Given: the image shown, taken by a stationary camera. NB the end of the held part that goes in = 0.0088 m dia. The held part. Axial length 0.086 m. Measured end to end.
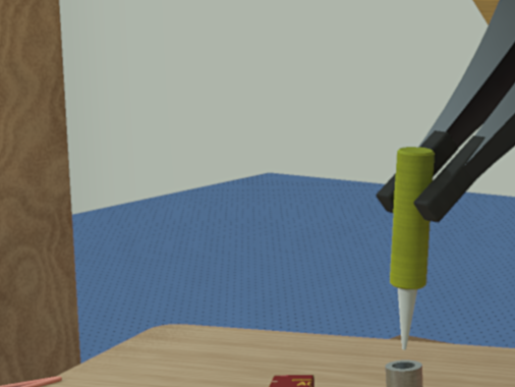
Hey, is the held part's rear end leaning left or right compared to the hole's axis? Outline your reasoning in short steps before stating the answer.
Tip at (404, 349)
50 mm back along its center line: (410, 233)
If it were straight, that would be at (399, 232)
The difference has a component of 11.5 px right
At about 2.38 px/mm, that's 11.5 / 2.38 = 4.8 mm
Its rear end leans asin(4.8 / 50) = 6° that way, so its tip points left
=> Right
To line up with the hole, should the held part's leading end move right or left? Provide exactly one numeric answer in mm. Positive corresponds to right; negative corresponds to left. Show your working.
Tip at (404, 349), hole at (403, 365)
Gap along the axis ≈ 7.2 mm
Pushed straight in, it lands at (404, 365)
Its miss has a component of 1.2 px right
Scale that way ≈ 2.36 px/mm
Offset = 1.2 / 2.36 = 0.5 mm
=> -0.5
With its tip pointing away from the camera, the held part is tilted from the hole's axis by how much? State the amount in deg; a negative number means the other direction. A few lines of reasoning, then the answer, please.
If it were straight, the held part would be seen about 74° from end-on
It's seen about 71° from end-on
Its rear end leans 74 - 71 = 3° toward the camera, so its tip points away from the camera
=> 3
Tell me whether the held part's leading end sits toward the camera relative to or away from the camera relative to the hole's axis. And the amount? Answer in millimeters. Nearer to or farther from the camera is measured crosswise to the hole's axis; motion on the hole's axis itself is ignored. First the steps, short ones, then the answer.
Tip at (404, 349), hole at (403, 365)
Gap along the axis ≈ 7.2 mm
Pushed straight in, it lands at (404, 365)
Its miss has a component of 0.3 px toward the camera
Scale that way ≈ 0.7 px/mm
Offset = 0.3 / 0.7 = 0.4 mm
=> Toward, 0.4 mm
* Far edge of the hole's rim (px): (403, 362)
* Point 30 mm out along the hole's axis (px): (400, 295)
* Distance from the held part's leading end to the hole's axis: 0.6 mm
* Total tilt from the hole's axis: 6 deg
